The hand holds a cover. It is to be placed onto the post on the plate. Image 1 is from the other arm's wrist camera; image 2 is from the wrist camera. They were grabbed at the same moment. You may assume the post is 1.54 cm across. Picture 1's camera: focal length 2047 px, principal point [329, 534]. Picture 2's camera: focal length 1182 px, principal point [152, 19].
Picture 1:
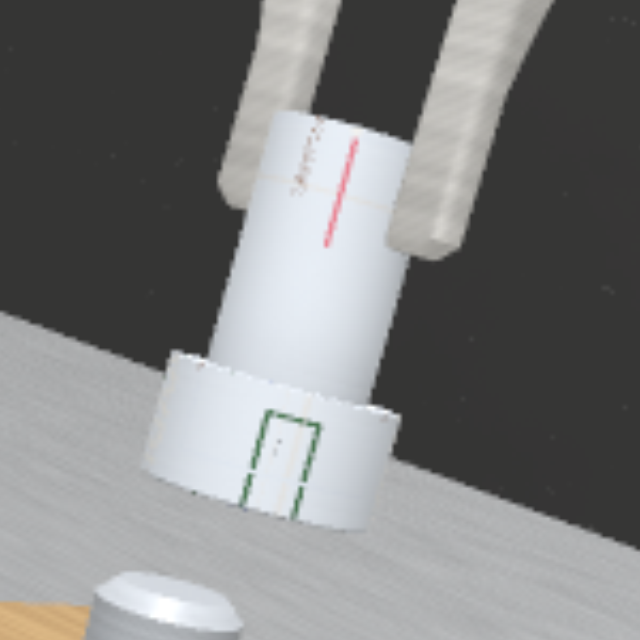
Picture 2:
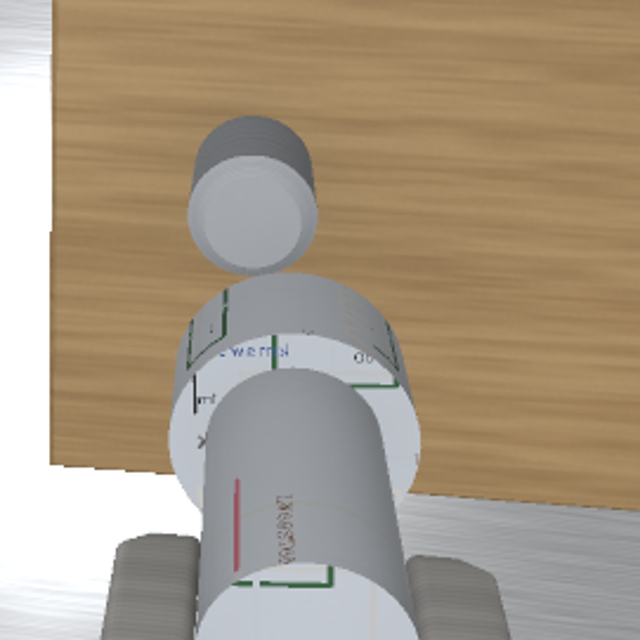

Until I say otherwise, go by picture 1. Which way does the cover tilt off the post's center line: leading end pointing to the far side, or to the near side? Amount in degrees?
2° to the near side
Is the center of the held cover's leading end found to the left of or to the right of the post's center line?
right
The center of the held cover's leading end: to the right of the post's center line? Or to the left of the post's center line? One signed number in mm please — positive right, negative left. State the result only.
5.8
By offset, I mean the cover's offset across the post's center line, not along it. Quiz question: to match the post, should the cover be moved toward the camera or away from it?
Toward it
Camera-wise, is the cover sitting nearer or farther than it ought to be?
farther
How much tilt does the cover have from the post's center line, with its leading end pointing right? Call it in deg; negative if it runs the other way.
-1
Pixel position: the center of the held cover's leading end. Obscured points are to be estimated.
[254, 500]
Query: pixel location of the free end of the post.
[174, 588]
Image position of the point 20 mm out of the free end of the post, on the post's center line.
[223, 398]
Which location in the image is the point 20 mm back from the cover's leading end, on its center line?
[304, 320]
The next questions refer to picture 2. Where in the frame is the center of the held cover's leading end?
[289, 373]
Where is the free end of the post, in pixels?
[252, 223]
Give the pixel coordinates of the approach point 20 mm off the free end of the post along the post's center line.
[251, 302]
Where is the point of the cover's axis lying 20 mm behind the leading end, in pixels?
[296, 490]
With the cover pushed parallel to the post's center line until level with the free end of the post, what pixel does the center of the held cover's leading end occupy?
[287, 334]
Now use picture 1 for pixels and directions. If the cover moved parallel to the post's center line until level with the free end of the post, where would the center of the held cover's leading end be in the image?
[233, 580]
